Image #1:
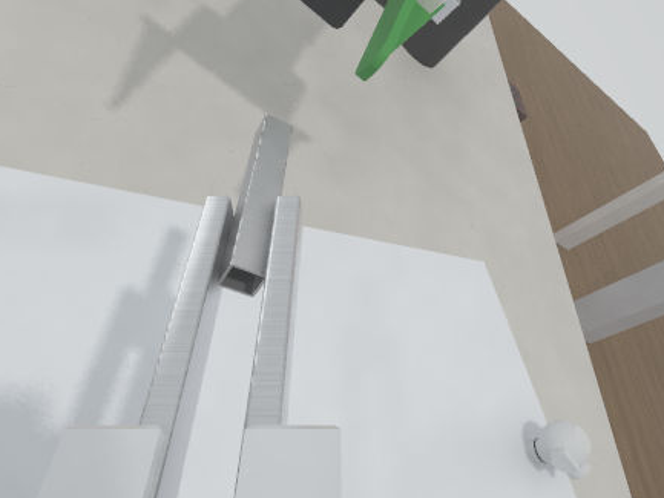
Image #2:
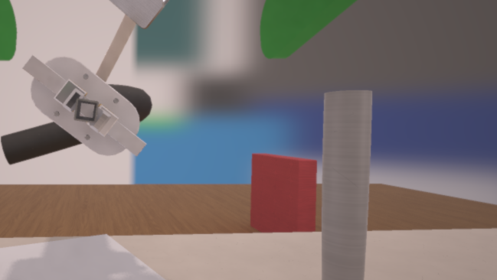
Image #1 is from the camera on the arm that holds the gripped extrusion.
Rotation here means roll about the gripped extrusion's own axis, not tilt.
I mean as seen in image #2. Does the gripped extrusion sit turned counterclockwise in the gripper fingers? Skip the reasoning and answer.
yes
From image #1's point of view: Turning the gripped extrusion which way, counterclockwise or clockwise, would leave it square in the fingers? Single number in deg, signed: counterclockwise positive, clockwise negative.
30
